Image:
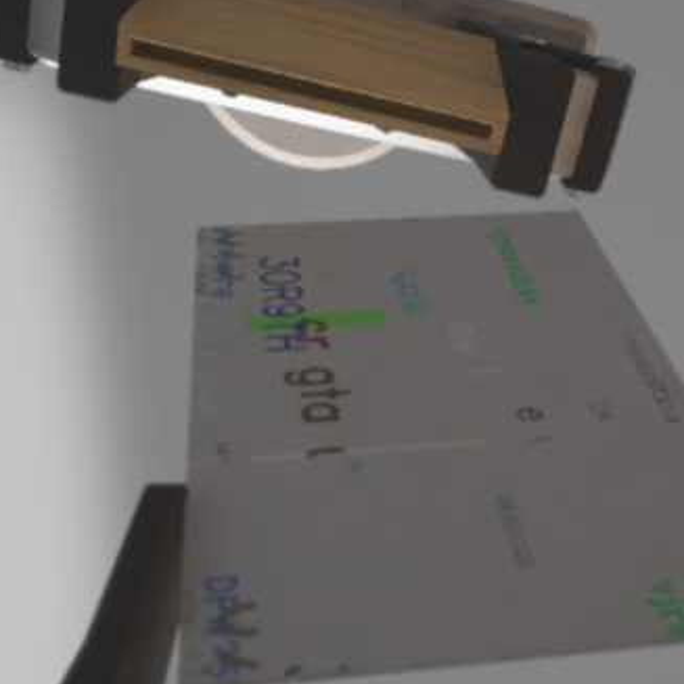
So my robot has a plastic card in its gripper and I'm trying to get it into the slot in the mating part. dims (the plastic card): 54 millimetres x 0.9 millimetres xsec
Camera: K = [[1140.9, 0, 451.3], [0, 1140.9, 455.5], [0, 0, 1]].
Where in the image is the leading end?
[392, 220]
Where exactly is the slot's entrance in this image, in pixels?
[315, 90]
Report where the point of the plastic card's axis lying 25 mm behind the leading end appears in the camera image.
[416, 304]
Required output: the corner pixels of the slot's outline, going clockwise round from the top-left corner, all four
[131, 38], [494, 125], [490, 140], [129, 54]
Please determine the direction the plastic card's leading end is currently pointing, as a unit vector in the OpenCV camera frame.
[-0.16, -0.58, 0.80]
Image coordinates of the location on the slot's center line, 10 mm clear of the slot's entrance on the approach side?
[310, 111]
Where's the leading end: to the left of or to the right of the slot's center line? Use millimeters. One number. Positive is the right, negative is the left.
13.7
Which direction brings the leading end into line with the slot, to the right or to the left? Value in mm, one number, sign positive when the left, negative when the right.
13.7
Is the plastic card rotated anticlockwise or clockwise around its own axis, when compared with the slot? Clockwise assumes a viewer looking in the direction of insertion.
anticlockwise
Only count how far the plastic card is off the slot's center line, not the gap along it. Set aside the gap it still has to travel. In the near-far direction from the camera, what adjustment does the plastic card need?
Move it nearer the camera.
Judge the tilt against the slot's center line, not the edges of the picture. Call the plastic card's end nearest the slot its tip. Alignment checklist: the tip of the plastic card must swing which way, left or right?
right
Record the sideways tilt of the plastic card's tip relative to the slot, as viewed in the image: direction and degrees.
Left, 8°
